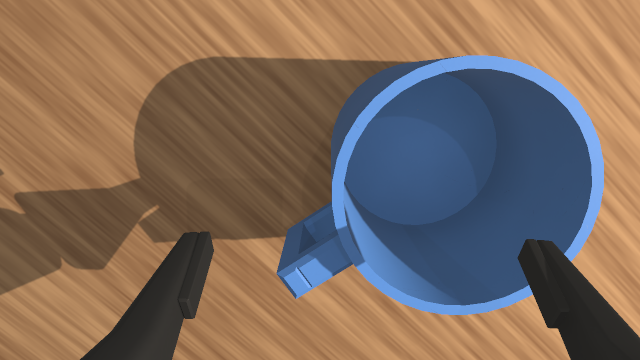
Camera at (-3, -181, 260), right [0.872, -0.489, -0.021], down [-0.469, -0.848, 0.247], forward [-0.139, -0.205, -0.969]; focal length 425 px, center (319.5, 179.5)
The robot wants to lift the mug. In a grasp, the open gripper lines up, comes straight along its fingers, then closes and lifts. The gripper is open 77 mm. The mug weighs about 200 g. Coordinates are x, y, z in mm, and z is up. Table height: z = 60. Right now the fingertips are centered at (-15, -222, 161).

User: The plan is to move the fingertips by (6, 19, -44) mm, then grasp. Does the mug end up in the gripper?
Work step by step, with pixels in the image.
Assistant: Open fingertips: (231, 138) and (458, 142)
Their height above the table: 57 mm
Way in: clear.
The fingers overlap it by 25 mm from their tips.
Width at the pads: 6 mm
Once gripped, the pads press on it about 10° from head-on.
Weight: about 200 g
Center of mass: (418, 171)
The pads can hold that.
Answer: Yes

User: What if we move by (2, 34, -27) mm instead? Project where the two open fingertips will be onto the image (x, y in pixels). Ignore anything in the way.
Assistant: (180, 108) and (441, 112)
